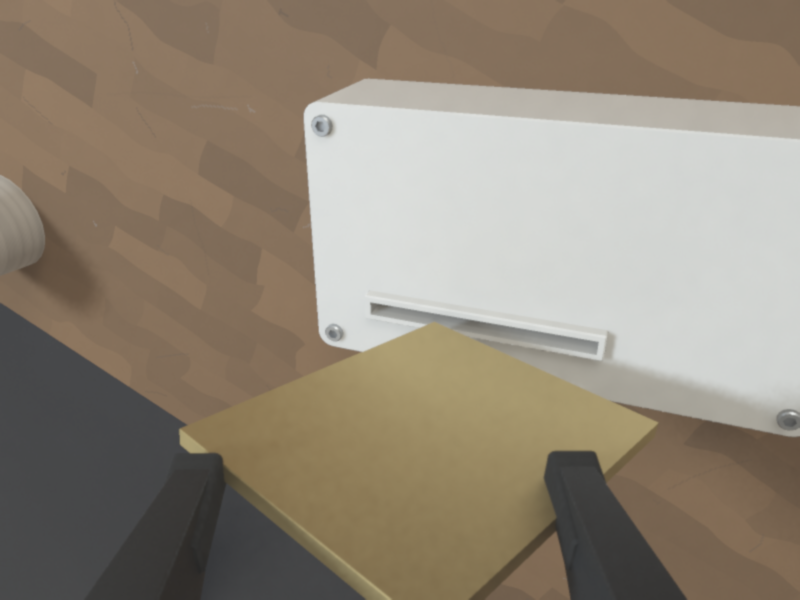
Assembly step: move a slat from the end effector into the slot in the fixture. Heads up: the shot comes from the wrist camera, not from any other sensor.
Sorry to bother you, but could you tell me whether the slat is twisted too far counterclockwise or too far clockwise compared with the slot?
Clockwise
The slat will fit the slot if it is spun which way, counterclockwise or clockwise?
counterclockwise
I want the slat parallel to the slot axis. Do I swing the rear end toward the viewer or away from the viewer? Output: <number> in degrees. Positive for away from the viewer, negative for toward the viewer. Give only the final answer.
1
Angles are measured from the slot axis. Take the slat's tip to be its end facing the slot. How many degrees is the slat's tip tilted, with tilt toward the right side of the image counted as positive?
23°
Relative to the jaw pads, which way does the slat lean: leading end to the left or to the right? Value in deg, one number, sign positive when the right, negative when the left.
43
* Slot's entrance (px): [478, 327]
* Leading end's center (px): [532, 372]
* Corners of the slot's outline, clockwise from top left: [370, 302], [598, 341], [596, 355], [370, 314]
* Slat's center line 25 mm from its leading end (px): [469, 411]
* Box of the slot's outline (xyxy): [370, 302, 598, 355]
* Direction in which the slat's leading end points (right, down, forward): [0.67, -0.24, 0.70]
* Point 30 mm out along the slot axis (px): [444, 391]
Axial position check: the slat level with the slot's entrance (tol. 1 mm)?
No
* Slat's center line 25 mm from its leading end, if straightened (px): [510, 438]
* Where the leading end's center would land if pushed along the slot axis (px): [544, 340]
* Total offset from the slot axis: 17.1 mm
